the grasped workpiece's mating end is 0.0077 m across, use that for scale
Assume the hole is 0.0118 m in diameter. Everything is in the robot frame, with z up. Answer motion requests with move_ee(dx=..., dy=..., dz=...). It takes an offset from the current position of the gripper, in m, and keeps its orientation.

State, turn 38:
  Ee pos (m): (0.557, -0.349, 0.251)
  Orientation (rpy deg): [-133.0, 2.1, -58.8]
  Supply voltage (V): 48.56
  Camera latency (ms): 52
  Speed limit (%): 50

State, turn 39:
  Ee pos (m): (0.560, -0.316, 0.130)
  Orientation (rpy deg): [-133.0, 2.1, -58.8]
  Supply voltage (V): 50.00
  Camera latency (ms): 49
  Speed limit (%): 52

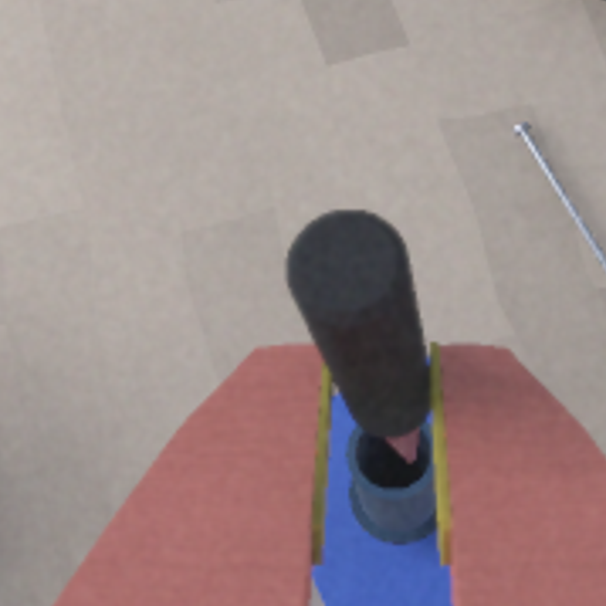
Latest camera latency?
49 ms
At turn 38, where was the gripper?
(0.557, -0.349, 0.251)
